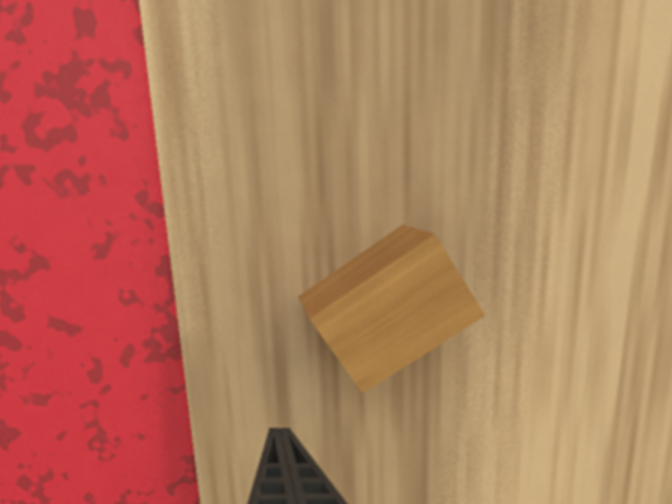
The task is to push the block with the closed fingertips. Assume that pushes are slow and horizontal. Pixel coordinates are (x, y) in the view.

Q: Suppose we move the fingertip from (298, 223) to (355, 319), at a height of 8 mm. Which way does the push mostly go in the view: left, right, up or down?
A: down

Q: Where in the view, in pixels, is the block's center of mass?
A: (383, 305)

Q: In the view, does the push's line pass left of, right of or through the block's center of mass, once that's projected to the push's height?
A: Left of it

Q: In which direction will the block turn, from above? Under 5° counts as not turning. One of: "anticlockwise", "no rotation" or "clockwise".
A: anticlockwise
